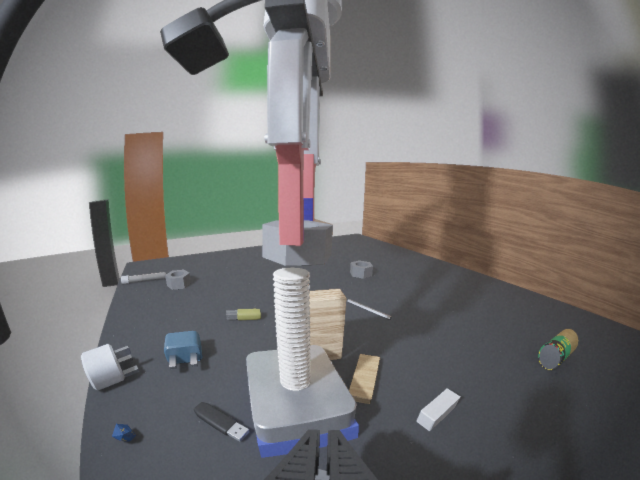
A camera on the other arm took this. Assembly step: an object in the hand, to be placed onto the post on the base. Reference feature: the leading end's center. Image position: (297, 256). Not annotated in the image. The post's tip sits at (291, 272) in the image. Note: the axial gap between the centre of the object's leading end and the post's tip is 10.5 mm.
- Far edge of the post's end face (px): (291, 267)
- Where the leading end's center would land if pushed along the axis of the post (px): (298, 272)
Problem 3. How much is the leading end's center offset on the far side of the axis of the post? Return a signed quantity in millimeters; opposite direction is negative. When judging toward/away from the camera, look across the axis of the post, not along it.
-0.8
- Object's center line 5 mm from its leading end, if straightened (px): (297, 248)
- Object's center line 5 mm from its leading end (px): (298, 248)
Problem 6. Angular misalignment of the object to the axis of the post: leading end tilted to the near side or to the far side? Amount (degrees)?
Far side, 1 degree
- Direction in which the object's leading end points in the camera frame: [-0.05, 0.98, 0.19]
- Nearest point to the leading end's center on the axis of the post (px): (291, 256)
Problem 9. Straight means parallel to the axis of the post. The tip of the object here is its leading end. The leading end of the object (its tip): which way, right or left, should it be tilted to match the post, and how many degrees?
Right, 2°
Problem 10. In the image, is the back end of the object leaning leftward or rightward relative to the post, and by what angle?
Rightward, 2°
